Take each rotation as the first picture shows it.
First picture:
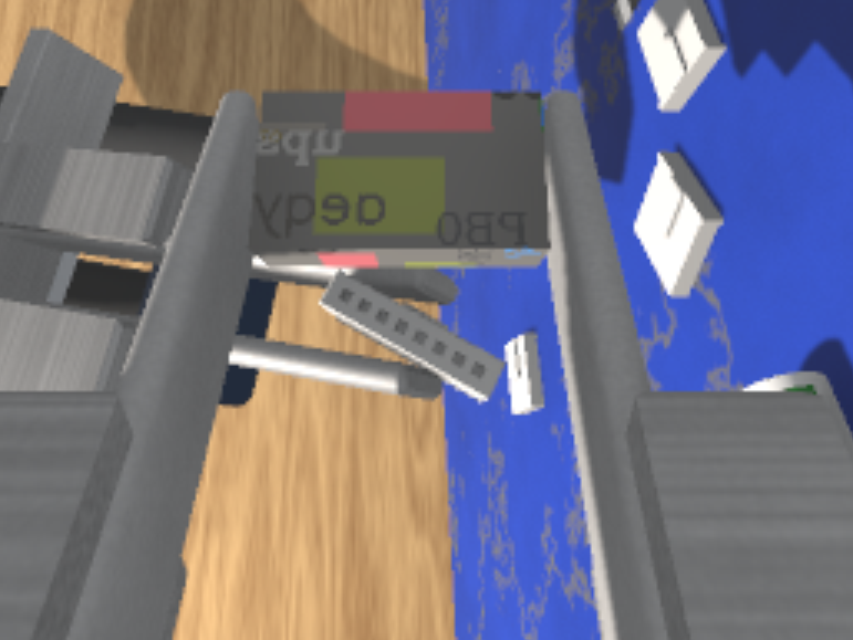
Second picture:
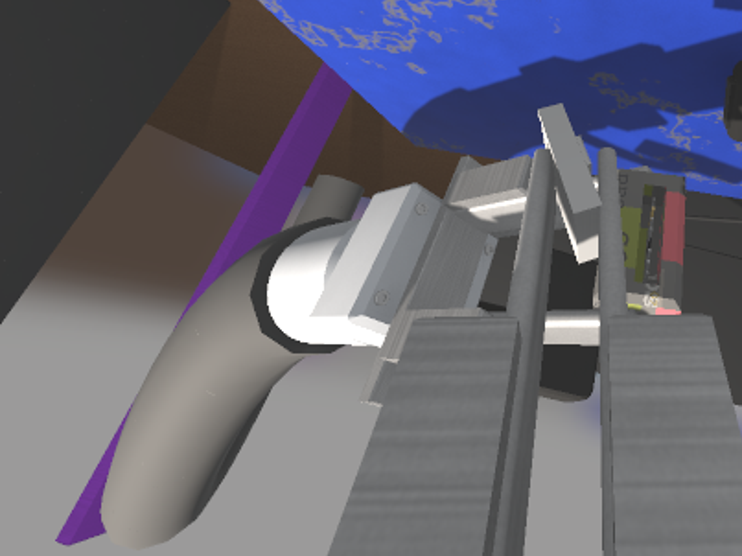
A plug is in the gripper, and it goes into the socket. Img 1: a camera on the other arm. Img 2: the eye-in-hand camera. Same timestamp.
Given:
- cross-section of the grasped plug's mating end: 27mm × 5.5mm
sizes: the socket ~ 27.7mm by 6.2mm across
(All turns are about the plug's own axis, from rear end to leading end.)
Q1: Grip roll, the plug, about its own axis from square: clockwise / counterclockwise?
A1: clockwise
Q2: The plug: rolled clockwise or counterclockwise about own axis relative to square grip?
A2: clockwise
